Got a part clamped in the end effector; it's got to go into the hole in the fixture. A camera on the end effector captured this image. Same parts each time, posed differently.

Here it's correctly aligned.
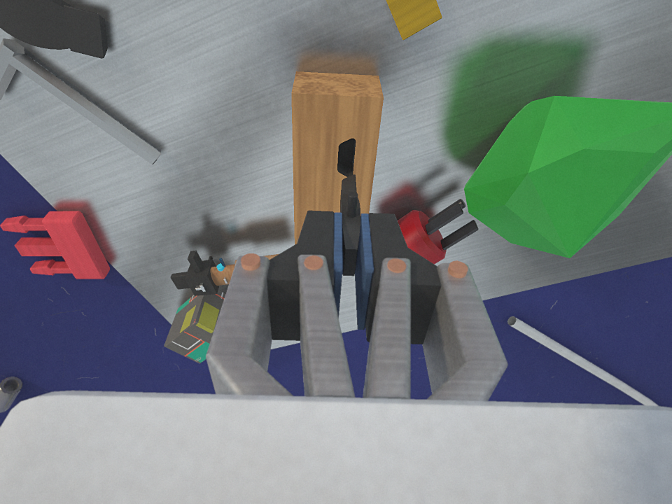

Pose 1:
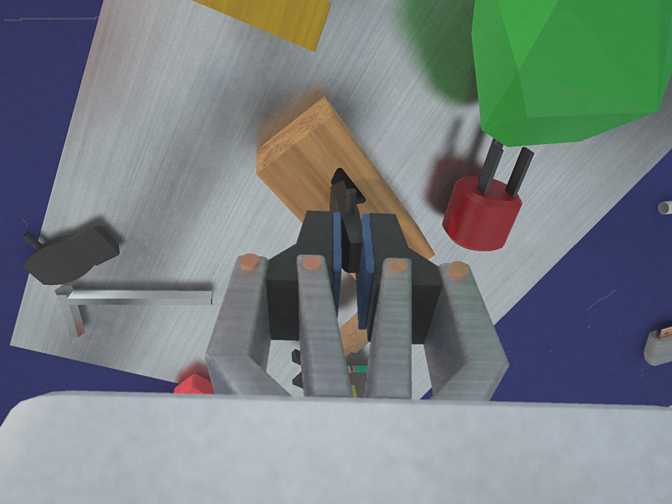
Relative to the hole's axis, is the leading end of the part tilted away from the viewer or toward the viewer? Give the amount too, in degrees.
0°
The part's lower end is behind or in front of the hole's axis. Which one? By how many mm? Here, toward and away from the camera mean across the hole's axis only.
Behind, 1 mm
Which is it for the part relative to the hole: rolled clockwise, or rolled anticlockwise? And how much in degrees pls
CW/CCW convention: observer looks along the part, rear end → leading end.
Clockwise, 38°
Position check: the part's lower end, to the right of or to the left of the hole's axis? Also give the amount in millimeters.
Left, 5 mm
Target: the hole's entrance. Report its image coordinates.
(347, 189)
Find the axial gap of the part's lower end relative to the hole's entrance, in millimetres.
3 mm

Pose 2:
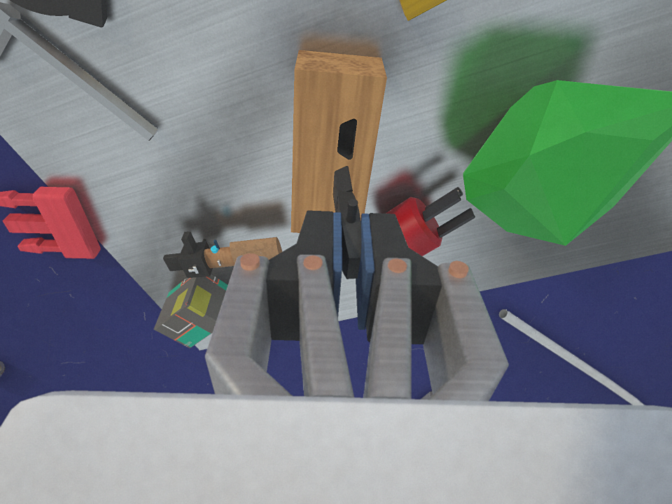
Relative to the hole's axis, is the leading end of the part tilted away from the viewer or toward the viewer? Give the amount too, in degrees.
Toward, 11°
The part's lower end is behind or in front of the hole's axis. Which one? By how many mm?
Behind, 1 mm
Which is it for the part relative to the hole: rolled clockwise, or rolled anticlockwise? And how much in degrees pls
Anticlockwise, 3°
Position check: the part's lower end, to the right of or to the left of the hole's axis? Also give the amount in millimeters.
Left, 3 mm
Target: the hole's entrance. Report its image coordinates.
(346, 139)
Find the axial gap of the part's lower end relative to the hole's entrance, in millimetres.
29 mm

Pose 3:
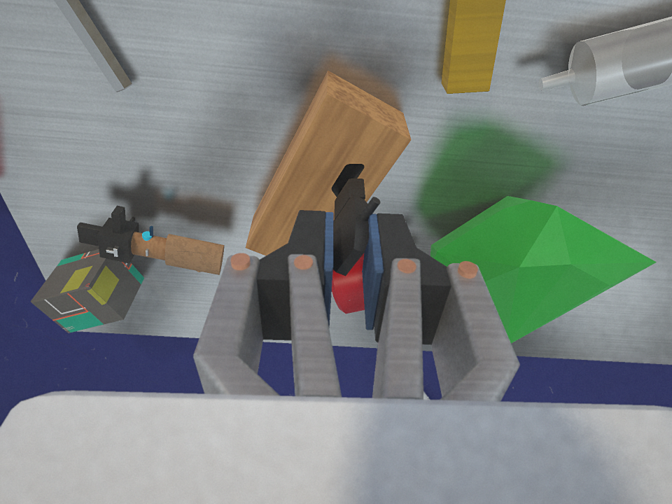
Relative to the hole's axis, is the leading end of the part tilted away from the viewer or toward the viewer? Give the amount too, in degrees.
0°
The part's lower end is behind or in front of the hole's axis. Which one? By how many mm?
In front, 1 mm
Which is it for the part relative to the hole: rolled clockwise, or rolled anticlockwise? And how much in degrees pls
0°
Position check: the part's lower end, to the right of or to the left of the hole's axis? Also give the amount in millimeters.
0 mm
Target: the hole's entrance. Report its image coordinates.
(346, 180)
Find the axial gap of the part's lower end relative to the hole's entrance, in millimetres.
9 mm

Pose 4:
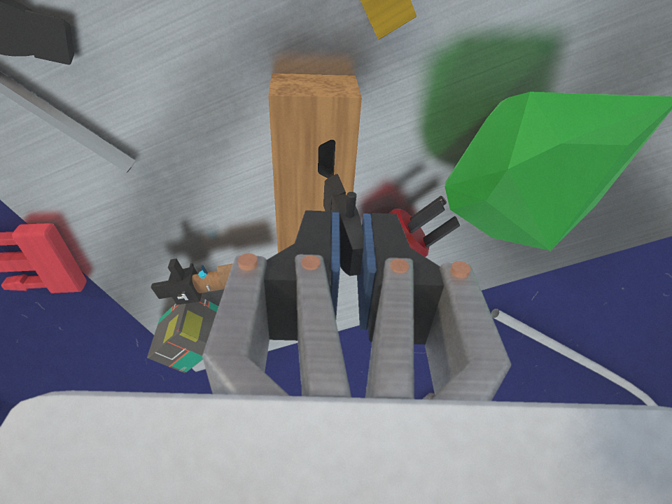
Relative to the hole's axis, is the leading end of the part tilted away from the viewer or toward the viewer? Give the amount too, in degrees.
Toward, 1°
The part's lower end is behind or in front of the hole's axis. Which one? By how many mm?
0 mm
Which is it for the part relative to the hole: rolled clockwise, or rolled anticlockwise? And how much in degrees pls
Clockwise, 1°
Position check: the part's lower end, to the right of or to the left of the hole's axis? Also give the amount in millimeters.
0 mm
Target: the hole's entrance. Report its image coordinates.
(326, 160)
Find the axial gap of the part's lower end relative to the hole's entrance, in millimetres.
23 mm

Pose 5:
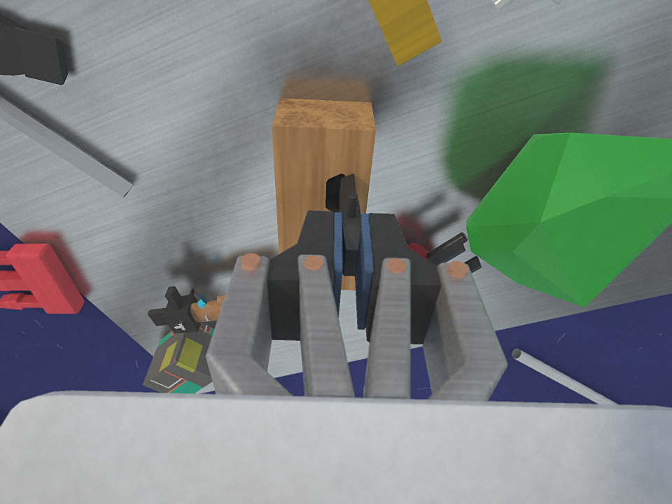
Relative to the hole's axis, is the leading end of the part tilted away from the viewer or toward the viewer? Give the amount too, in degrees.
Toward, 1°
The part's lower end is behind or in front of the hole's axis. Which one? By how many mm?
In front, 2 mm
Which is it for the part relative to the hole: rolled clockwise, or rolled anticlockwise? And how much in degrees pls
0°
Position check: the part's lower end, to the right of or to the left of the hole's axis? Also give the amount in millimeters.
Right, 4 mm
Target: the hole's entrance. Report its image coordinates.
(335, 194)
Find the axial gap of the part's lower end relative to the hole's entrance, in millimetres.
1 mm

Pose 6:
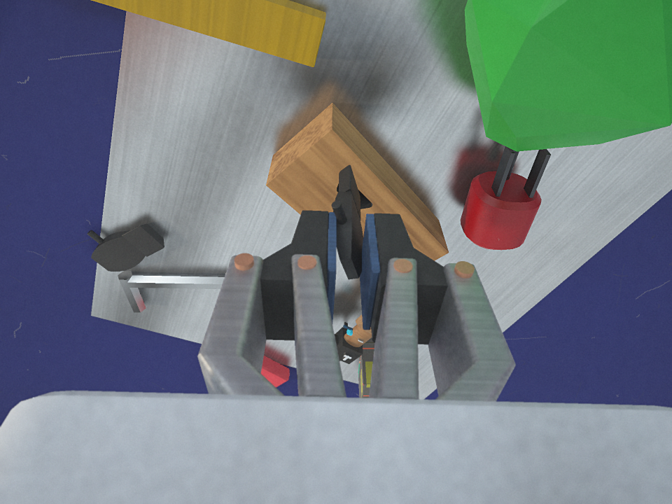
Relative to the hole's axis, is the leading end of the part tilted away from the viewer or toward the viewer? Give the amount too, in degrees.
Toward, 12°
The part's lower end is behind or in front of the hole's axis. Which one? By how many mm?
In front, 12 mm
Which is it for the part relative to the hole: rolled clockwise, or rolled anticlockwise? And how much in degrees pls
Clockwise, 27°
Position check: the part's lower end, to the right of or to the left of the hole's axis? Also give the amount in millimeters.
Left, 1 mm
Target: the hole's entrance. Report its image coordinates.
(352, 195)
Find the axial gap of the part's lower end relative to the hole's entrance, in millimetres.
9 mm

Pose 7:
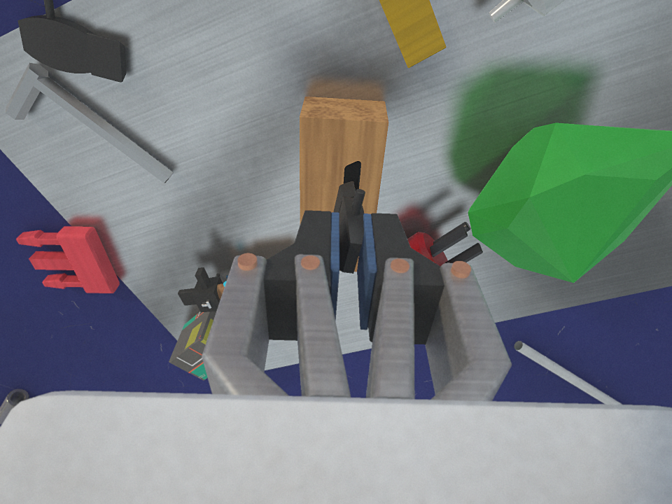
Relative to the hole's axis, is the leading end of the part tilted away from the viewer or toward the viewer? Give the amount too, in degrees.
Away, 4°
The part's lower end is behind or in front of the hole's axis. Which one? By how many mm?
In front, 5 mm
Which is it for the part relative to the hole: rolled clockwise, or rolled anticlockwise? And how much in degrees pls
Clockwise, 9°
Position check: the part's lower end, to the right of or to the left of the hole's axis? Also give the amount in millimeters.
Left, 3 mm
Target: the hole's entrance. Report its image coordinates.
(351, 180)
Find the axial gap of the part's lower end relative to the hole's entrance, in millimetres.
22 mm
